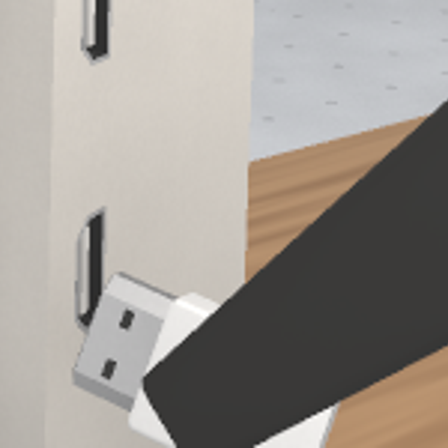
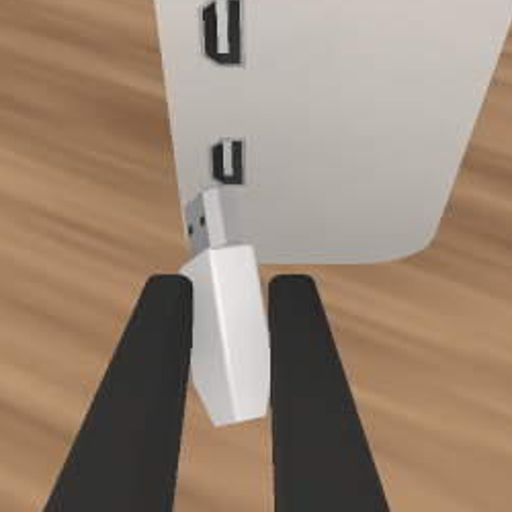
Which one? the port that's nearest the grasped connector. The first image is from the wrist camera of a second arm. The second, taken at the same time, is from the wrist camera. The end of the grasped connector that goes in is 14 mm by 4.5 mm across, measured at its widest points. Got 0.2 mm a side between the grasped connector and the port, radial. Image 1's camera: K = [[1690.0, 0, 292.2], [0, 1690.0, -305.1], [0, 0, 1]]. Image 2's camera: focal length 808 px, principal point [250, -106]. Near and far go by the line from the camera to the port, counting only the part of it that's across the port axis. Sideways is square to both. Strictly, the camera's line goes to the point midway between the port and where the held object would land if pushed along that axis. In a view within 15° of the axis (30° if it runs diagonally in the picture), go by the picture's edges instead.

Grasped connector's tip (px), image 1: [93, 327]
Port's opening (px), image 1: [90, 272]
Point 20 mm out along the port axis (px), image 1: [223, 314]
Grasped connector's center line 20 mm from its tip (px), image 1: [238, 395]
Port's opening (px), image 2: [227, 163]
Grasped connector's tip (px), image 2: [205, 197]
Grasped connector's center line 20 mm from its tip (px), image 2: [226, 332]
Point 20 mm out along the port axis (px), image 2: [224, 291]
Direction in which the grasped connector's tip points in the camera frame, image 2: [-0.19, -0.83, 0.53]
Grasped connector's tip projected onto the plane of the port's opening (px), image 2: [206, 177]
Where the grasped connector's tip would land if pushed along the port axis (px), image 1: [71, 320]
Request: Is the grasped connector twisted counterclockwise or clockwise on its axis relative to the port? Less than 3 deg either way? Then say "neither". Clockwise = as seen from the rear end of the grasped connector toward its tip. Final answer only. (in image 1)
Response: Clockwise
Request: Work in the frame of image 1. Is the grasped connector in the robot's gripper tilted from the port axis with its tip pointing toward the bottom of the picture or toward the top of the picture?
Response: Up
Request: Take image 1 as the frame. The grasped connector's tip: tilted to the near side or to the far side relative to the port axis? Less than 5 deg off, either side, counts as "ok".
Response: Near side
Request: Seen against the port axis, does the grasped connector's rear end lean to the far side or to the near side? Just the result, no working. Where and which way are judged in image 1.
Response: Far side
